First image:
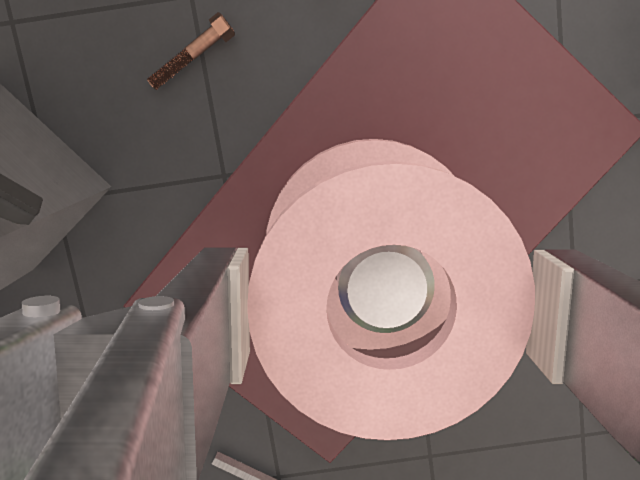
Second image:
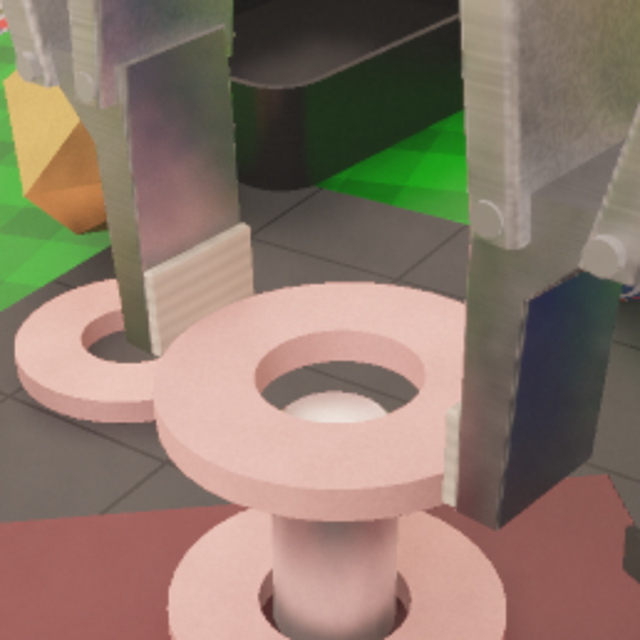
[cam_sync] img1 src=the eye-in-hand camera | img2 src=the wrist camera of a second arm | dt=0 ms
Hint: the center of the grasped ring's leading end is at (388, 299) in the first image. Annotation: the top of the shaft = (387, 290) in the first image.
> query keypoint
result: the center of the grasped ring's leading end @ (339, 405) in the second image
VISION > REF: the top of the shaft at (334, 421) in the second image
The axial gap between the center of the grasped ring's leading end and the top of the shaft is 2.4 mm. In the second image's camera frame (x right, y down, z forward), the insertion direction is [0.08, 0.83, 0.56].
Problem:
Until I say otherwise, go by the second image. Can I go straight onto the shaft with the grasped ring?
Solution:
Yes. It's lined up and straight, so push it straight on.
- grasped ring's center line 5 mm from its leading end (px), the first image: (391, 306)
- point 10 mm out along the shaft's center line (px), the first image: (392, 305)
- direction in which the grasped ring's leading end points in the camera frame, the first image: [-0.02, -0.21, 0.98]
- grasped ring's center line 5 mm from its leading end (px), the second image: (339, 379)
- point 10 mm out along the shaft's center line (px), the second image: (334, 369)
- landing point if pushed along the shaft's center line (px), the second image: (339, 417)
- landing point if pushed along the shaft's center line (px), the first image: (387, 296)
